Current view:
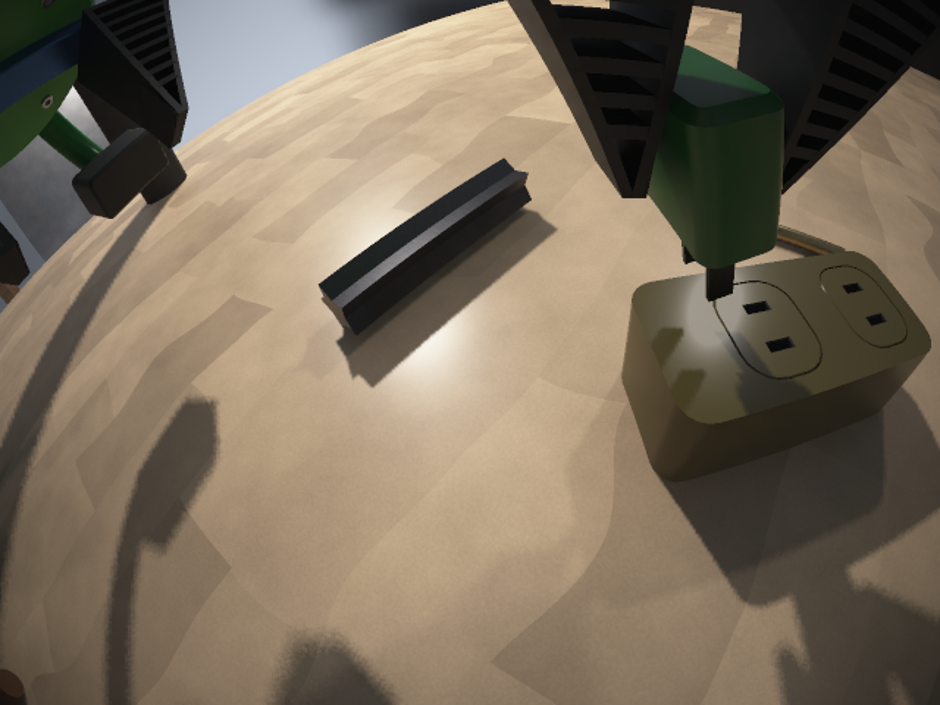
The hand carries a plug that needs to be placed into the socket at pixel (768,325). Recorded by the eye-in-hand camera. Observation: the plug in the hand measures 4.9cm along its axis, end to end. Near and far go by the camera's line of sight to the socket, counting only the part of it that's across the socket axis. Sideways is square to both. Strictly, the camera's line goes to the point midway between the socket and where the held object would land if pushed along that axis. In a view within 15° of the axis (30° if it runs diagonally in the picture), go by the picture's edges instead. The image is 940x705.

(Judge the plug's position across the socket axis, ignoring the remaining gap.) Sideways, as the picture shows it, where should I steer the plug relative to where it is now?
Further right
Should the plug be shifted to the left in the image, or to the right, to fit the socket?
It should be shifted to the right.
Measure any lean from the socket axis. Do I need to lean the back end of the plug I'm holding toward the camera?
No.
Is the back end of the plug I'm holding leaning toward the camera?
Yes.
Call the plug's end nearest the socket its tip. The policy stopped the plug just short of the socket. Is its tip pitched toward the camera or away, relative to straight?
Its tip is pitched away from the camera.
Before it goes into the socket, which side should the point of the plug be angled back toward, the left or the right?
It should be angled back toward the left.
